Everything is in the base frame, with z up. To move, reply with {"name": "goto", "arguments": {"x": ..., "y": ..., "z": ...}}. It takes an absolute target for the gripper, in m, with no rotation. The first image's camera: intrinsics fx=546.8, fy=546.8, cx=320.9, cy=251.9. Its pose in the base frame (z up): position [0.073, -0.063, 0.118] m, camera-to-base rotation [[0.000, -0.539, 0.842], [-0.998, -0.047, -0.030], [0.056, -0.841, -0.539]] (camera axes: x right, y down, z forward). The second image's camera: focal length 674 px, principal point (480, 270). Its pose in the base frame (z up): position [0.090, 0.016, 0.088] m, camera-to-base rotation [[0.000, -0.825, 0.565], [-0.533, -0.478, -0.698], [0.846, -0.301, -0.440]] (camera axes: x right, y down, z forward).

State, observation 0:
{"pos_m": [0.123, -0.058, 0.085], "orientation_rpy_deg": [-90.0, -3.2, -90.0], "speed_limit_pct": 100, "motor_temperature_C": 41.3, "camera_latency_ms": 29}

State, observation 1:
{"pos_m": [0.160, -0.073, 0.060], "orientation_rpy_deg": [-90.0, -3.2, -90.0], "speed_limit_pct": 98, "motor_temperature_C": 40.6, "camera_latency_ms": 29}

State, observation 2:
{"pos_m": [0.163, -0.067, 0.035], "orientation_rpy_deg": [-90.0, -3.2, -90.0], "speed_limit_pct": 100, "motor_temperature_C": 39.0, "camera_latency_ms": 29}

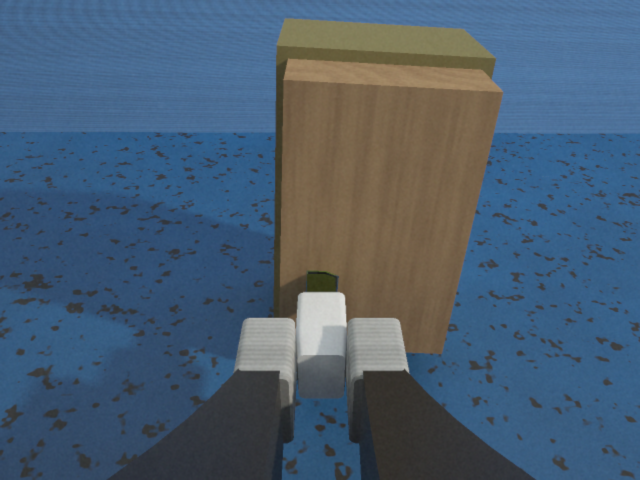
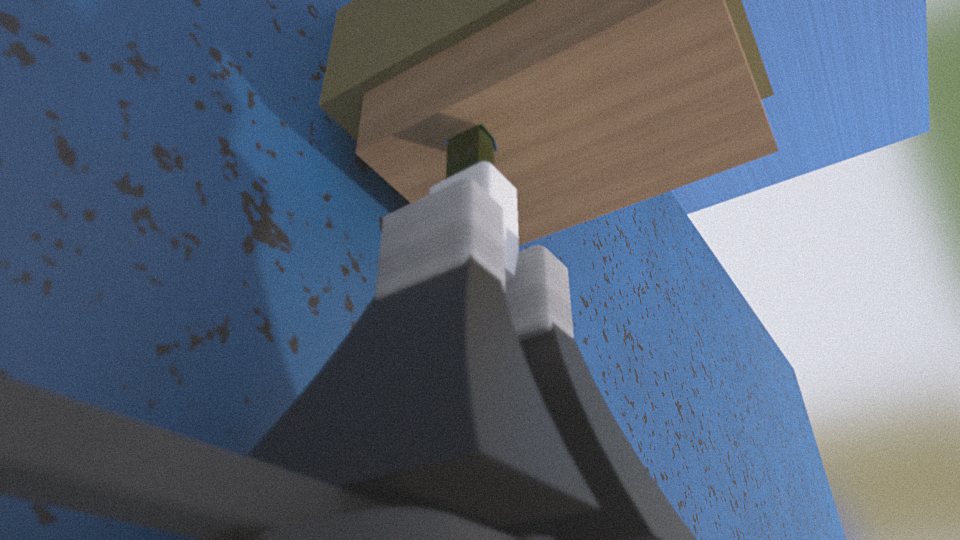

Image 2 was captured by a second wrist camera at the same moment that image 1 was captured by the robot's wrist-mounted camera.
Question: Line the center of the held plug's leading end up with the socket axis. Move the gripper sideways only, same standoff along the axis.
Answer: {"name": "goto", "arguments": {"x": 0.163, "y": -0.067, "z": 0.035}}
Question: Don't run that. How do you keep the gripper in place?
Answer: {"name": "goto", "arguments": {"x": 0.163, "y": -0.067, "z": 0.035}}
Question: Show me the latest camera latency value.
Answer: 29 ms
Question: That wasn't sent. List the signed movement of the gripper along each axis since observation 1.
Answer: [0.003, 0.006, -0.025]
